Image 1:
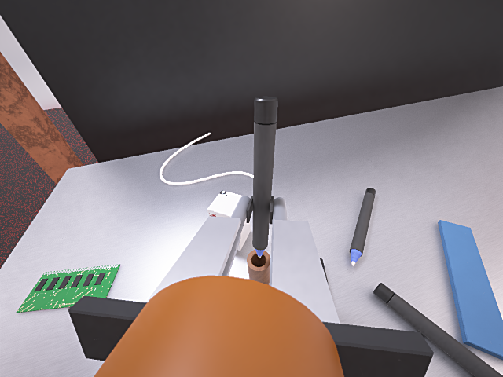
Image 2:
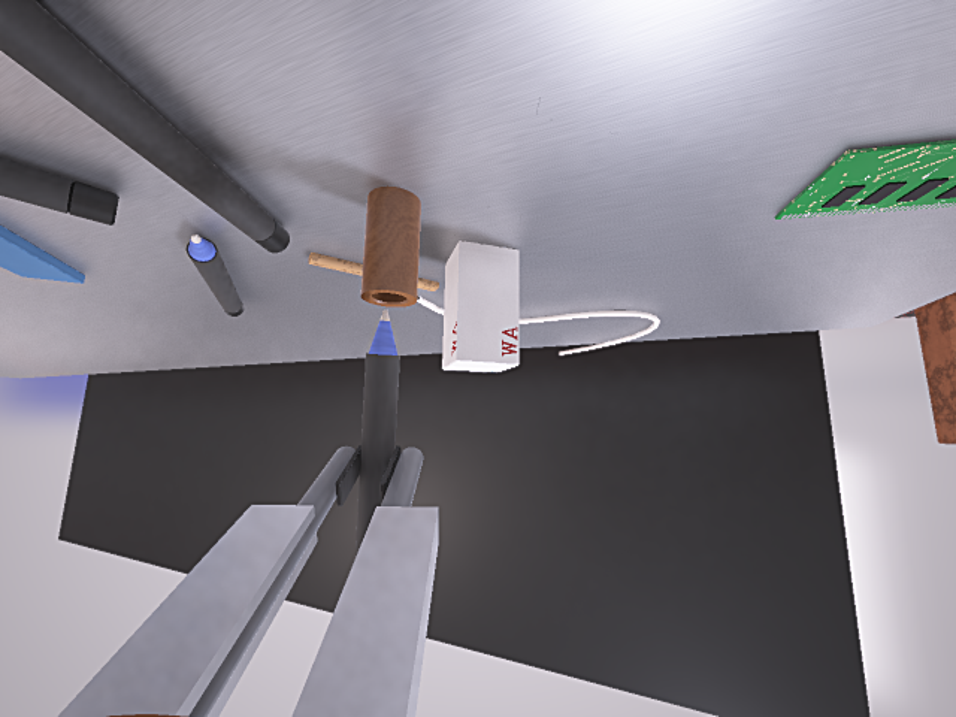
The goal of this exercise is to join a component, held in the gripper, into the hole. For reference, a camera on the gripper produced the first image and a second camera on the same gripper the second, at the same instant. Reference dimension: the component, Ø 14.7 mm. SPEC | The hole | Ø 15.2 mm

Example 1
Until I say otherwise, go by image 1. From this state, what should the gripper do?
Tilt the component's back end 3 degrees to the left and 10 degrees toward the viewer, pivoting on its leading end. Shift the component 0.001 m to the left and 0.001 m away from the viewer. Then guide it straight in.
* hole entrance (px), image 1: [258, 259]
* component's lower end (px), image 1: [259, 257]
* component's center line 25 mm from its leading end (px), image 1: [260, 240]
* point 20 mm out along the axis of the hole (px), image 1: [258, 248]
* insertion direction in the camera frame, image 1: [0.05, 0.75, 0.66]
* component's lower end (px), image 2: [385, 310]
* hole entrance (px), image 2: [389, 299]
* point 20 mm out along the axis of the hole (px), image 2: [386, 343]
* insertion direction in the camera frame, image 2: [0.02, -0.99, 0.16]
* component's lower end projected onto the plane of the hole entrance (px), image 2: [386, 298]
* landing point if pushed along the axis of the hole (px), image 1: [259, 260]
